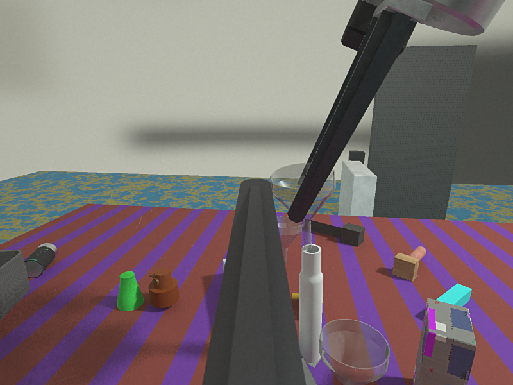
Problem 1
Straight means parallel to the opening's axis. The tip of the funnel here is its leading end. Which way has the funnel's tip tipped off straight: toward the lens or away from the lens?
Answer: Away from the lens, by 7°.
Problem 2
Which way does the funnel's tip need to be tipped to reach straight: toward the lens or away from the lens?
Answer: Toward the lens, by 7°.
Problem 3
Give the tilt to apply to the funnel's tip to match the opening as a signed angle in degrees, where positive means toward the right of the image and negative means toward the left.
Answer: -4°
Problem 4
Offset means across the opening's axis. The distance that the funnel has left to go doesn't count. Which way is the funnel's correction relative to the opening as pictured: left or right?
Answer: Right
